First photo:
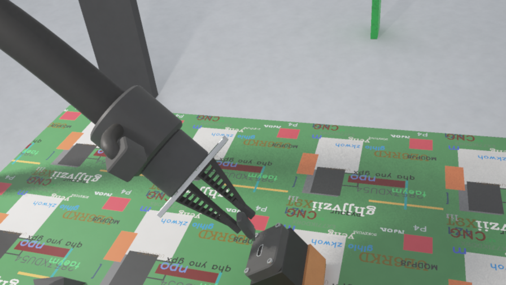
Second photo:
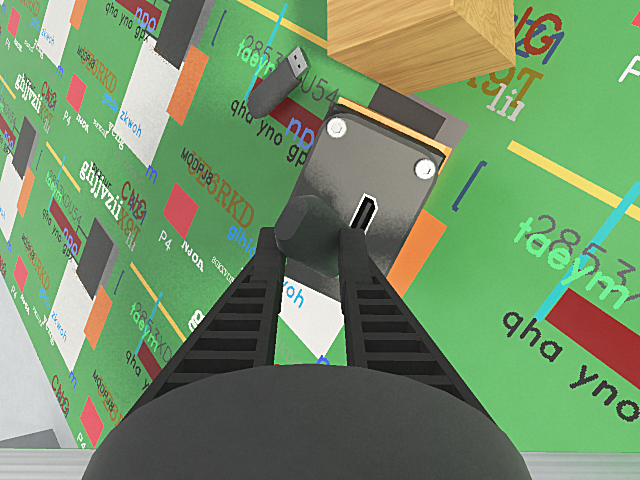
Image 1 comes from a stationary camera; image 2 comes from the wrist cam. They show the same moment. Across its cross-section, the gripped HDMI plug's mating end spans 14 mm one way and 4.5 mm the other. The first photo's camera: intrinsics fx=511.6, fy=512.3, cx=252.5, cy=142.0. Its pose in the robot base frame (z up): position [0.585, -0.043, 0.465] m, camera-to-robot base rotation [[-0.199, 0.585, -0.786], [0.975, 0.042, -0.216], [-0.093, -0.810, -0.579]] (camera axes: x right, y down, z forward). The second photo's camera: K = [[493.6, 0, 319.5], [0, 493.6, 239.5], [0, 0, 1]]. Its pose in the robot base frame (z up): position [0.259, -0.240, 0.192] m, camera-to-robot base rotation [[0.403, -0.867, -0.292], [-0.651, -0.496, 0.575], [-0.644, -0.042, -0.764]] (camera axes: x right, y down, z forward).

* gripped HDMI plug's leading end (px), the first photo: (253, 235)
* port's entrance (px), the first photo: (259, 250)
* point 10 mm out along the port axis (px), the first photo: (253, 244)
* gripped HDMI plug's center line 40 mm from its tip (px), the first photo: (240, 218)
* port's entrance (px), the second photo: (362, 218)
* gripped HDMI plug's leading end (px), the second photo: (346, 259)
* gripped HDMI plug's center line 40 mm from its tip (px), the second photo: (299, 224)
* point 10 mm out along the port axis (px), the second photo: (360, 224)
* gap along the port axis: 13.4 mm
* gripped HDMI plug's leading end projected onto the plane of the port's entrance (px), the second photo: (350, 248)
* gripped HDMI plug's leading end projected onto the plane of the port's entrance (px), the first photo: (261, 242)
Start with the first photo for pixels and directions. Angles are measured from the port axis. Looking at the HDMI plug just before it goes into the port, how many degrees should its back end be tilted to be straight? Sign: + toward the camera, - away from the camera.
-32°
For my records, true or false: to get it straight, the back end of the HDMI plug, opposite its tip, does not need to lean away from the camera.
False
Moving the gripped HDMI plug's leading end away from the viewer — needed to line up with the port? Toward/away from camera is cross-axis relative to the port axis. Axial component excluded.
no
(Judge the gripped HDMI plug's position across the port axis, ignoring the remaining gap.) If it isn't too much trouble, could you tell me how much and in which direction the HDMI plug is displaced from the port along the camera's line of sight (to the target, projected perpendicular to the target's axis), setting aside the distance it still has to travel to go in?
9.1 mm away from the camera
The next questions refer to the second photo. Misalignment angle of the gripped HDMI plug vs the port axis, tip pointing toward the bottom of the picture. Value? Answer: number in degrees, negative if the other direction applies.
28
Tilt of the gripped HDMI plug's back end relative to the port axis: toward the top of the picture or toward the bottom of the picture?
up
